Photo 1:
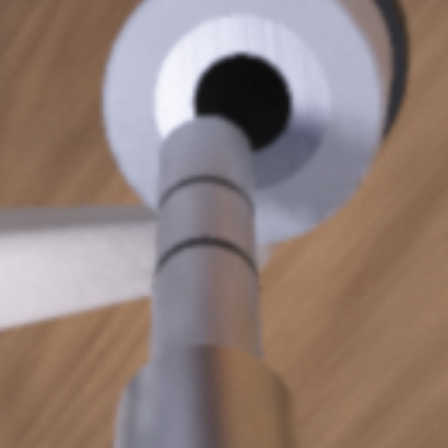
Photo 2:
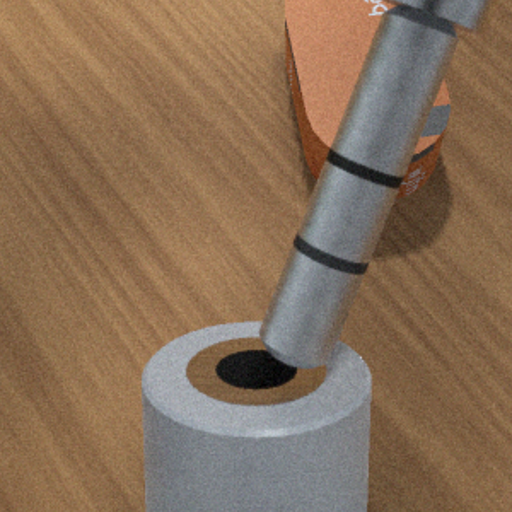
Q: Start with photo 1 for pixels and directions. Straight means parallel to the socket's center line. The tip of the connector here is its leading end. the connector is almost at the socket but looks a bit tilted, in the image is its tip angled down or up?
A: its tip is angled up.

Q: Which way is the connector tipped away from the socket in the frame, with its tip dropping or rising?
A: rising

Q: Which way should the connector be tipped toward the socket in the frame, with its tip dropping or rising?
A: dropping

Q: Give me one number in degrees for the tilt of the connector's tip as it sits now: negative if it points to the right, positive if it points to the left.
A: +6°

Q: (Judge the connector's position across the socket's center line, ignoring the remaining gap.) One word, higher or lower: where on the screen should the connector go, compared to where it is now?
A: higher

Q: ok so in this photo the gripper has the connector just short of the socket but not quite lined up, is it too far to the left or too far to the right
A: too far to the left

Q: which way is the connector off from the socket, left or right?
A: left

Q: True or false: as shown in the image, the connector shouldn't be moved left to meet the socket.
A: True
